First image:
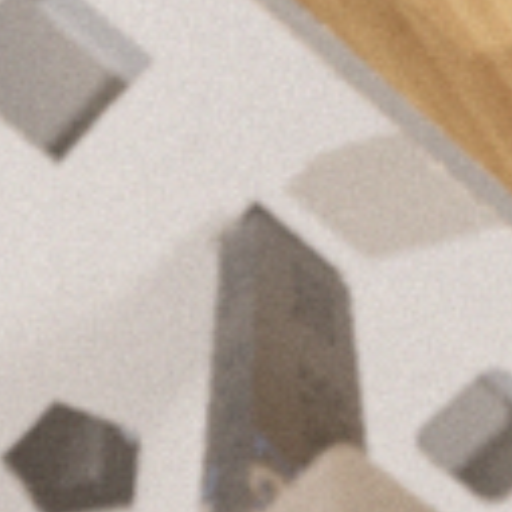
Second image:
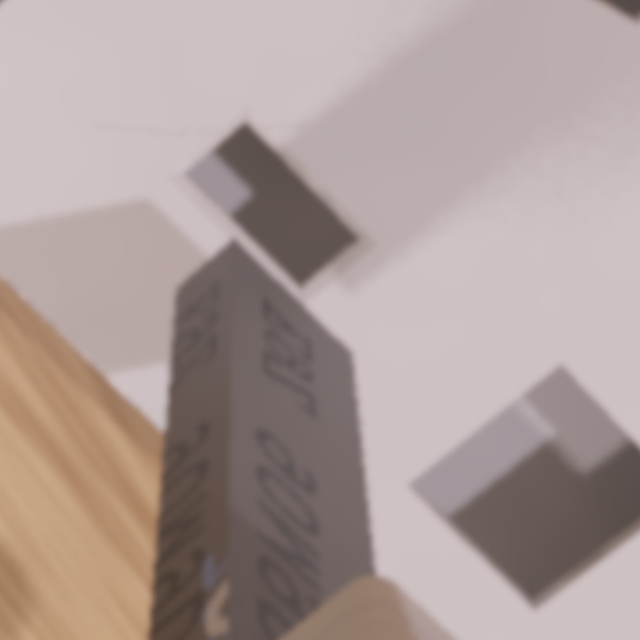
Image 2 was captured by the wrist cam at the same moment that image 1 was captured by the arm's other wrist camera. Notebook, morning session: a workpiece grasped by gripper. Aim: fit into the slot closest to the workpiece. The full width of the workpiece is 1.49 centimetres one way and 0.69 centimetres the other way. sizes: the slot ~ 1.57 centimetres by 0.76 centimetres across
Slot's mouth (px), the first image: (281, 260)
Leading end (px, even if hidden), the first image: (285, 264)
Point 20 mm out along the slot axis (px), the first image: (282, 331)
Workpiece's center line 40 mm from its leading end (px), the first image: (288, 438)
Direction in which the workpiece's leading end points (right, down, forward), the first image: [0.00, -0.37, 0.93]
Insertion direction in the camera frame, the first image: [0.00, -0.37, 0.93]
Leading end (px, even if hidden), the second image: (265, 315)
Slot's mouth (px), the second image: (273, 210)
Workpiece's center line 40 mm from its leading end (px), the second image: (269, 558)
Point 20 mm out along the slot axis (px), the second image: (275, 300)
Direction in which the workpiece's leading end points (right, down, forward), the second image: [0.00, -0.37, 0.93]
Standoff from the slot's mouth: 12.1 mm
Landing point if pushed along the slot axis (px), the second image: (264, 260)
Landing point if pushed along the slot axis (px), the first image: (284, 225)
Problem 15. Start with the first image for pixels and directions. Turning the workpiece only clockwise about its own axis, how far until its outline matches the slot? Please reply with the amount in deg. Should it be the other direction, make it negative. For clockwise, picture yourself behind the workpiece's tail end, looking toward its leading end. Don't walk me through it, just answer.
+1
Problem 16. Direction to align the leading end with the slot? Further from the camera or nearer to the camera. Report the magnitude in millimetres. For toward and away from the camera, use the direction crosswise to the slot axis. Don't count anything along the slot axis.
Further, 5.0 mm
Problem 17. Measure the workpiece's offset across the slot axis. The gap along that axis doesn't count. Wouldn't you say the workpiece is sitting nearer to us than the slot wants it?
Yes
